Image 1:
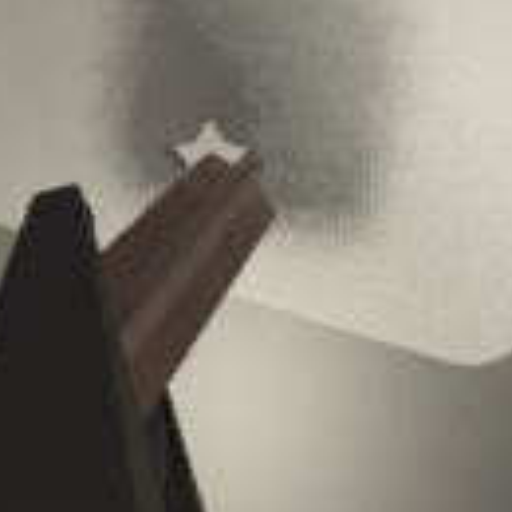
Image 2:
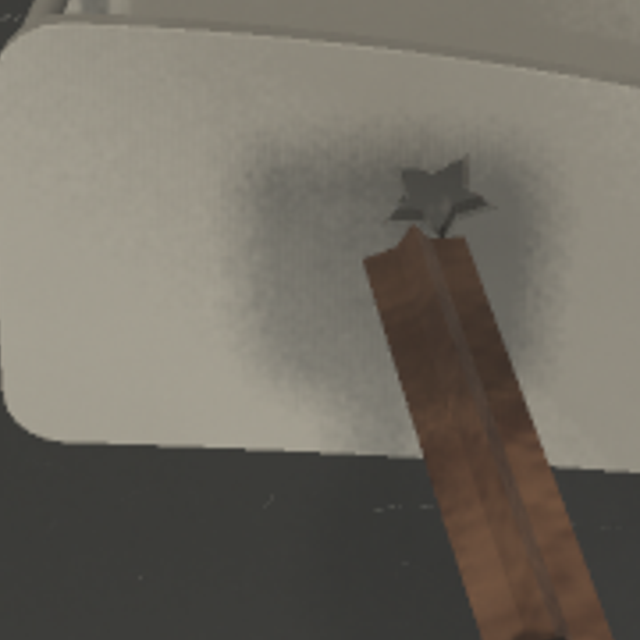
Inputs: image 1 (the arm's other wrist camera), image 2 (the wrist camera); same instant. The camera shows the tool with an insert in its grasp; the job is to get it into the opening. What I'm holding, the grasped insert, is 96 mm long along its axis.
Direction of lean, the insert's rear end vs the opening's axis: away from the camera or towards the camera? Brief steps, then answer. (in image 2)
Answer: If it were straight, the insert would be seen about 36° from end-on
It's seen about 52° from end-on
Its rear end leans 52 - 36 = 16° away from the camera, so its tip points towards the camera
=> away
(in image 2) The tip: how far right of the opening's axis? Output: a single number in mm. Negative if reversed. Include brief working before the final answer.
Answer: Tip at (413, 256), opening at (436, 201)
Gap along the axis ≈ 12.1 mm
Pushed straight in, it lands at (407, 210)
Its miss has a component of 30.2 px left
Scale that way ≈ 6.6 px/mm
Offset = 30.2 / 6.6 = 4.6 mm
=> -4.6
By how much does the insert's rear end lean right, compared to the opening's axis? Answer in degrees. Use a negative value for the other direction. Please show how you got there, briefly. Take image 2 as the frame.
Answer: Tip at (413, 256)
50 mm back along its center line: (515, 557)
If it were straight, that would be at (448, 513)
The difference has a component of 60.5 px right
At about 8.28 px/mm, that's 60.5 / 8.28 = 7.3 mm
Its rear end leans asin(7.3 / 50) = 8° that way, so its tip points left
=> 8
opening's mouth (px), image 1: (209, 164)
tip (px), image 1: (234, 192)
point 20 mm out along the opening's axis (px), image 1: (204, 220)
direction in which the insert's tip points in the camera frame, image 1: [0.26, -0.20, 0.94]
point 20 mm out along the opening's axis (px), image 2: (449, 279)
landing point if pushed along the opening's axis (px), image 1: (236, 159)
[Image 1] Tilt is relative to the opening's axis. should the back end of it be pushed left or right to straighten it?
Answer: right
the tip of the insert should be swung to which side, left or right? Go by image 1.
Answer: left
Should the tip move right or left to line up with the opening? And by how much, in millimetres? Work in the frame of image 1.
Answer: left, 4.5 mm
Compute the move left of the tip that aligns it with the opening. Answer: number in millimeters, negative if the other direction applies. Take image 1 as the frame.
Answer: 4.5
